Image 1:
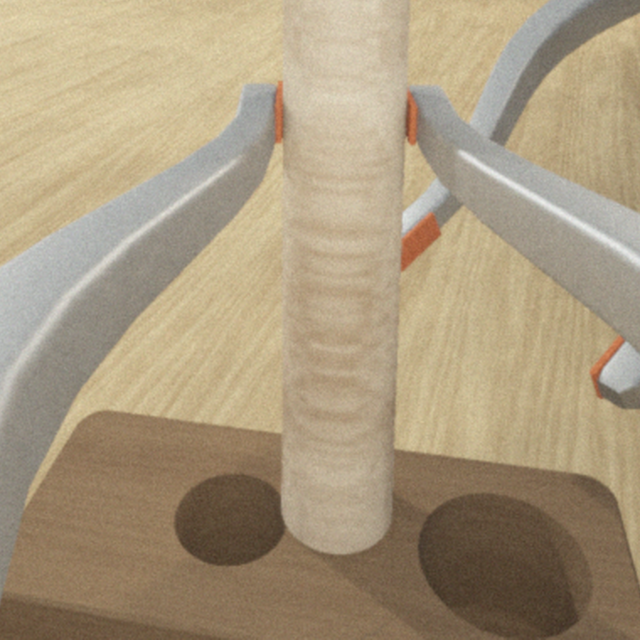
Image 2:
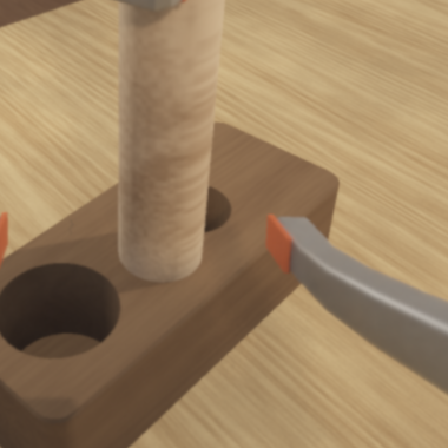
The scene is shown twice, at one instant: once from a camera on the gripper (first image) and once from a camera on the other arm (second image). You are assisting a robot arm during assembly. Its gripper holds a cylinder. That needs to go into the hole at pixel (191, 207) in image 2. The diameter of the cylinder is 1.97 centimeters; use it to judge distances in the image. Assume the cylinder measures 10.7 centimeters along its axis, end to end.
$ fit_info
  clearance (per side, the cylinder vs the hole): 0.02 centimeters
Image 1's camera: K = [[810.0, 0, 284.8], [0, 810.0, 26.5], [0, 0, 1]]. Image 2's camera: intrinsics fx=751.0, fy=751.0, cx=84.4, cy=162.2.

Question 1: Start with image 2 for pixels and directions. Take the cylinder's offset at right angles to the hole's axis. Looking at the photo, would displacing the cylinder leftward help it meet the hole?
No
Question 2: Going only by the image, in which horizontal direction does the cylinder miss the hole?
Leftward
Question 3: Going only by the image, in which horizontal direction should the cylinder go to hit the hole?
Rightward
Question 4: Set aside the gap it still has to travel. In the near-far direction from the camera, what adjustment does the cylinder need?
Move it farther from the camera.
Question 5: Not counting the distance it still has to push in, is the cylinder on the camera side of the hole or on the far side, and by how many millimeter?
On the camera side, 17.3 mm.
